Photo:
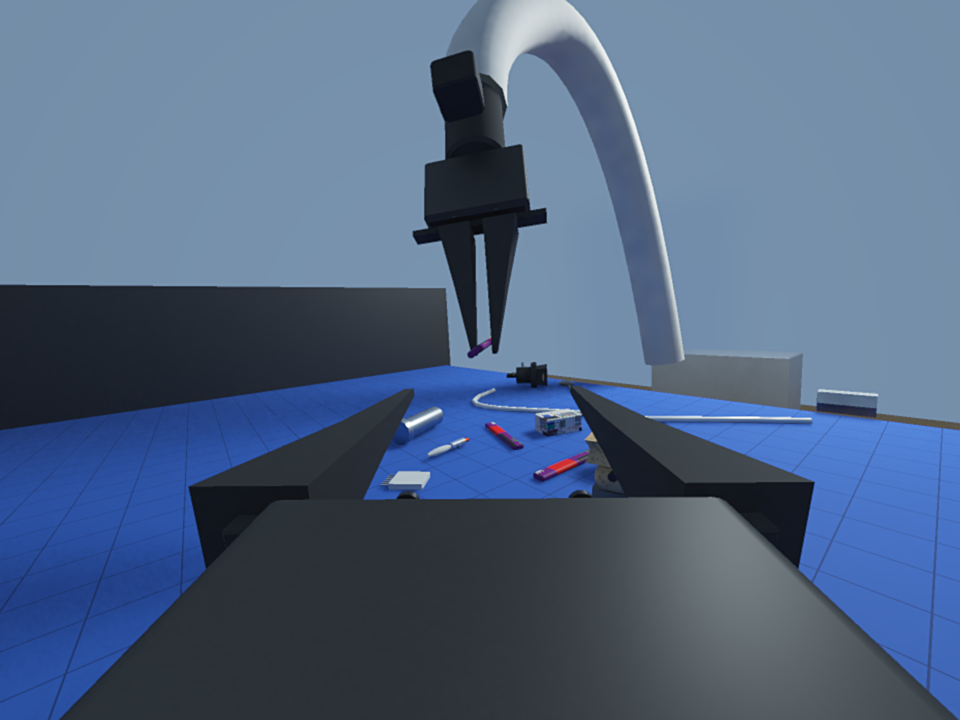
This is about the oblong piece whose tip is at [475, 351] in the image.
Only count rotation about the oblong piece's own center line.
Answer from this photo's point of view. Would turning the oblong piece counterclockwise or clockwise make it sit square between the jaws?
Clockwise
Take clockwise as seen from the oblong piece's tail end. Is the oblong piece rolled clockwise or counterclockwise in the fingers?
Clockwise
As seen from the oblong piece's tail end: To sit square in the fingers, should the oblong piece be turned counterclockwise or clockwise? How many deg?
29° counterclockwise
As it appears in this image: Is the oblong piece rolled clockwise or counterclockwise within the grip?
Counterclockwise
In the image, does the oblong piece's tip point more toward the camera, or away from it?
Toward
